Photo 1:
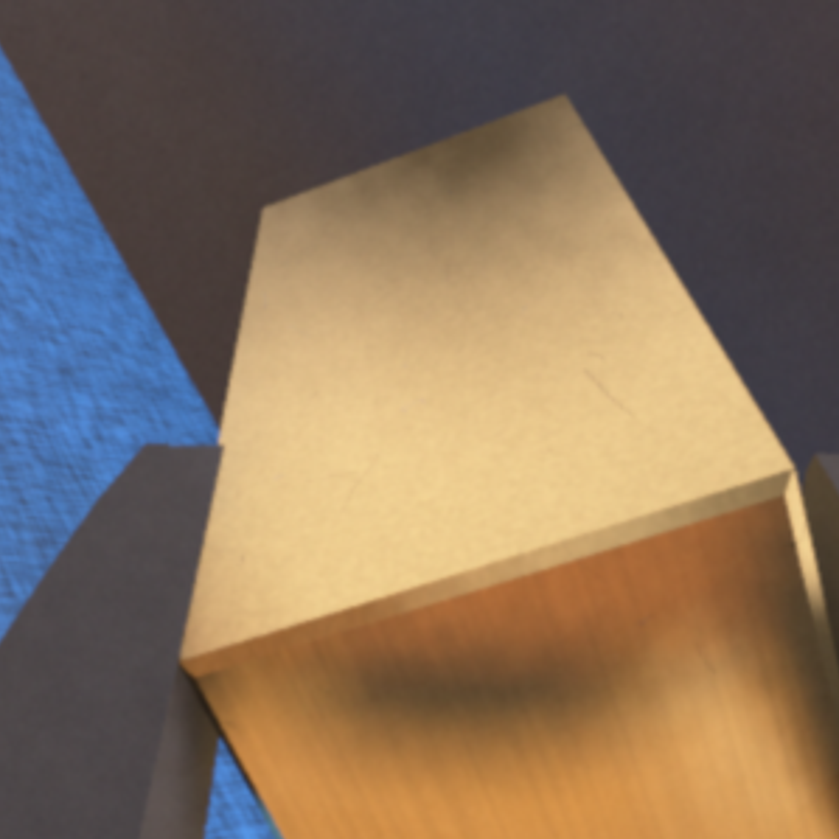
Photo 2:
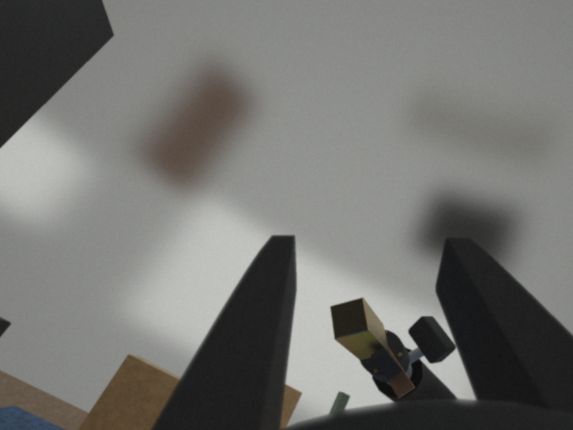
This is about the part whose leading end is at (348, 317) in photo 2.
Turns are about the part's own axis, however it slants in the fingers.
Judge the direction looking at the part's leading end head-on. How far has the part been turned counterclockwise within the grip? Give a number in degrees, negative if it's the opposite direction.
-21
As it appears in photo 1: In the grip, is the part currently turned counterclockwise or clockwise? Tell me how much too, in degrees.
counterclockwise, 21 degrees
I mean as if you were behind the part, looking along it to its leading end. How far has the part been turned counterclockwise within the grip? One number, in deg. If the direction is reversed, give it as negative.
21
